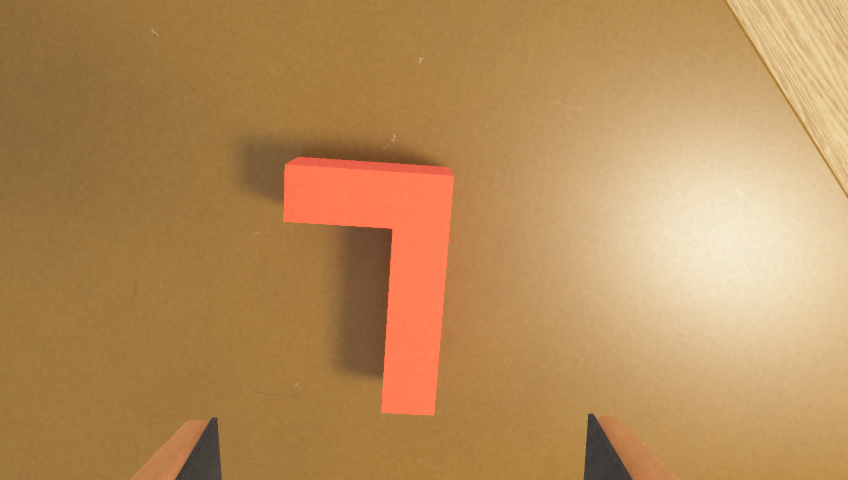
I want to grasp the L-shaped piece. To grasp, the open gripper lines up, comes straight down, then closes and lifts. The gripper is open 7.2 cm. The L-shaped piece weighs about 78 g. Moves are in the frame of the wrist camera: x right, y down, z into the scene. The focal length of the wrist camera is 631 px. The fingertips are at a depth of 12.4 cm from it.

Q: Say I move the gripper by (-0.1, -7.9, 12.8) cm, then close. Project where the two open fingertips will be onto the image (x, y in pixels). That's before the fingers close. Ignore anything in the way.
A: (321, 144) and (501, 145)

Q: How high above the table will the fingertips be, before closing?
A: 0.7 cm

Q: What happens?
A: A finger hits the L-shaped piece on the way in.
